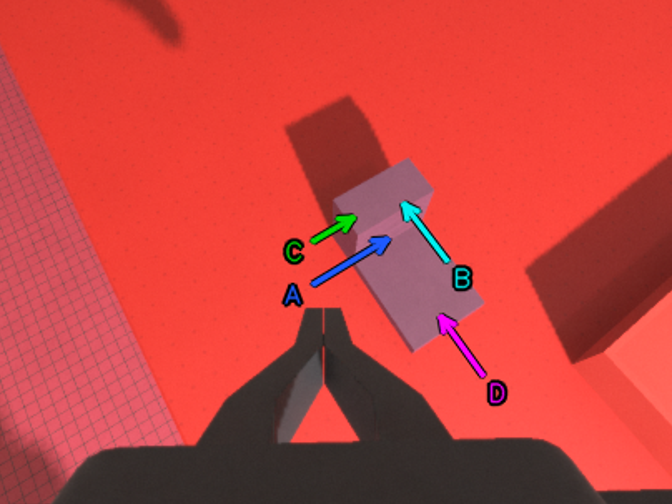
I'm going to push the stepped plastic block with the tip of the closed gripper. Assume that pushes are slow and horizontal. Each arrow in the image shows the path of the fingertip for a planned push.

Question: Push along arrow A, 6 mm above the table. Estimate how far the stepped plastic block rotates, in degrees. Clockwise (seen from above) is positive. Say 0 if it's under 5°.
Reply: 18
